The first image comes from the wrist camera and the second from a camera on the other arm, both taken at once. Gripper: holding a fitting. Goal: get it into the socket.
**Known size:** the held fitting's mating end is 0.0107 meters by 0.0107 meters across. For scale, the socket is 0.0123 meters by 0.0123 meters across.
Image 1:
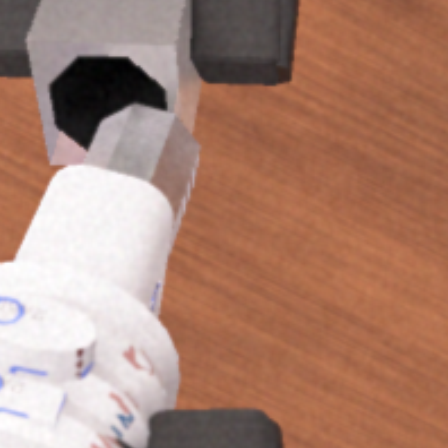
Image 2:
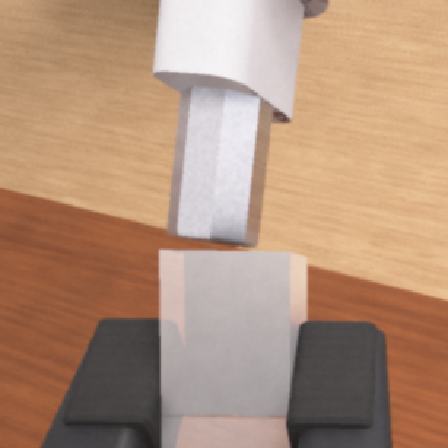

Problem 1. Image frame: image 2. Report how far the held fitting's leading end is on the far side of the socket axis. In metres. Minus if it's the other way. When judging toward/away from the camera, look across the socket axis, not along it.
0.0044

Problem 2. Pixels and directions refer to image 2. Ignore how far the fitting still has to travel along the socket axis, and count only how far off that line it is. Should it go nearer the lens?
Yes

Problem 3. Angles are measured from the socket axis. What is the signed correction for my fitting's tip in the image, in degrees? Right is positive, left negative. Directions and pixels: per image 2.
6°

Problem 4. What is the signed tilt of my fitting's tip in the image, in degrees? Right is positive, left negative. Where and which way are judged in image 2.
-6°
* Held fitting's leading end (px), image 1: [150, 147]
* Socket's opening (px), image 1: [109, 108]
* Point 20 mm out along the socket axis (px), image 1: [77, 230]
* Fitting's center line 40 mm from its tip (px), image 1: [40, 429]
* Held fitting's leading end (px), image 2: [212, 241]
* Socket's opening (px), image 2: [239, 253]
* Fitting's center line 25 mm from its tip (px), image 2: [233, 46]
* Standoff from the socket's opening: 0.0017 m
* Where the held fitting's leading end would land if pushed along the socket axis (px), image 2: [212, 254]
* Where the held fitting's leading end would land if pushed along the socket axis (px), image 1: [152, 138]

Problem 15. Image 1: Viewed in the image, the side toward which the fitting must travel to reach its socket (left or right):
Left

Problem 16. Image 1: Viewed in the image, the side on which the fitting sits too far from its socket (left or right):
Right
